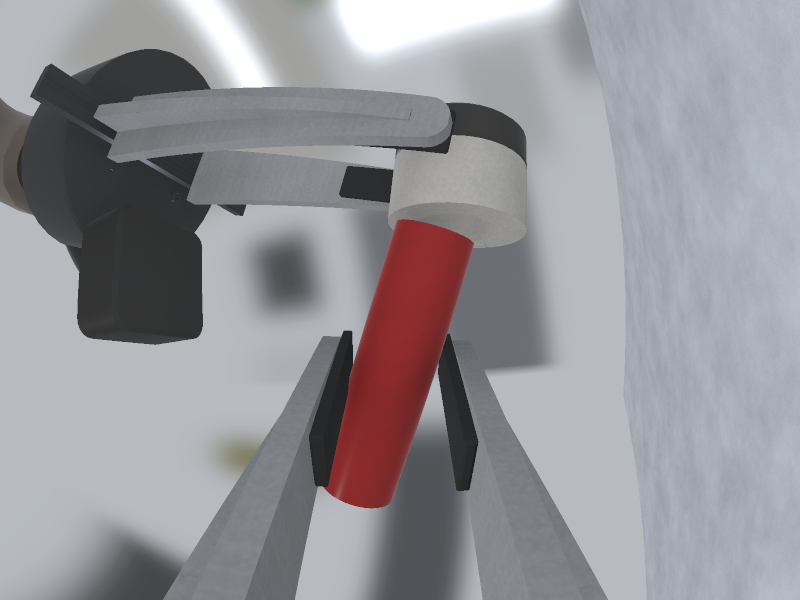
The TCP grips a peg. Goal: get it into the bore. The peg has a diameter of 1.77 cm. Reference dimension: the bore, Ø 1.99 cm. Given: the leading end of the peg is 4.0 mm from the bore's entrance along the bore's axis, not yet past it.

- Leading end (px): (435, 233)
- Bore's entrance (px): (456, 228)
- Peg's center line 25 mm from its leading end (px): (401, 342)
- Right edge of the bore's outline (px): (497, 232)
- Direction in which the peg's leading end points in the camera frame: [0.29, -0.96, -0.02]
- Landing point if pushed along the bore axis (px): (436, 216)
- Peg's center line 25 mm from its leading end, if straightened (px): (424, 348)
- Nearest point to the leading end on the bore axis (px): (455, 244)

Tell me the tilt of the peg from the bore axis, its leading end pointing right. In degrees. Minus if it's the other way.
+12

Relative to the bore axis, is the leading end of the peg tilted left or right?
Right

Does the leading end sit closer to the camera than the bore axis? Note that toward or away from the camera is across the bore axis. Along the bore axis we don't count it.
Yes

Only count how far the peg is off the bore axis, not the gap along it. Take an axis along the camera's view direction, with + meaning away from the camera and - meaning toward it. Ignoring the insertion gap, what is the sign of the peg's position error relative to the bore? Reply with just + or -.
-

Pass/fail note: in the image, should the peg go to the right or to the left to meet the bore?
To the right

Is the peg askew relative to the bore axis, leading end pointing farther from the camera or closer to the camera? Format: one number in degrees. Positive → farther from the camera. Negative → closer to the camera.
-7

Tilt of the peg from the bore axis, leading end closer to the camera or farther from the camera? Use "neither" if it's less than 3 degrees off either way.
Closer
